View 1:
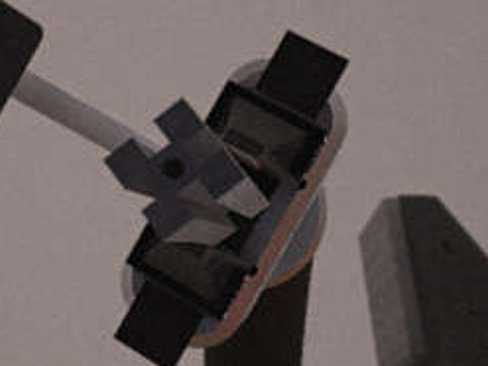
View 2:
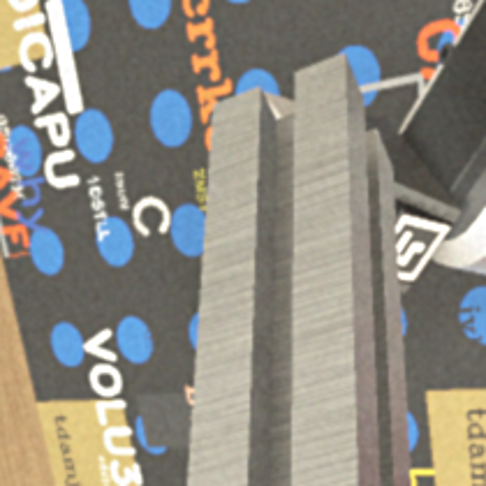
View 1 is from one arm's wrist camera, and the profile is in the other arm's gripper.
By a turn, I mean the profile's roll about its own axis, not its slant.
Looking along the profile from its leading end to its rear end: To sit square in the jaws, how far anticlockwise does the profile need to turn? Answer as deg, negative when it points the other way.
23

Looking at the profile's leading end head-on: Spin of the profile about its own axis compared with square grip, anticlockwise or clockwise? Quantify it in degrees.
clockwise, 23°

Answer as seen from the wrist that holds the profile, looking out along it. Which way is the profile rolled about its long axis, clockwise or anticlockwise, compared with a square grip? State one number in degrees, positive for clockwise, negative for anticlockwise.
-23
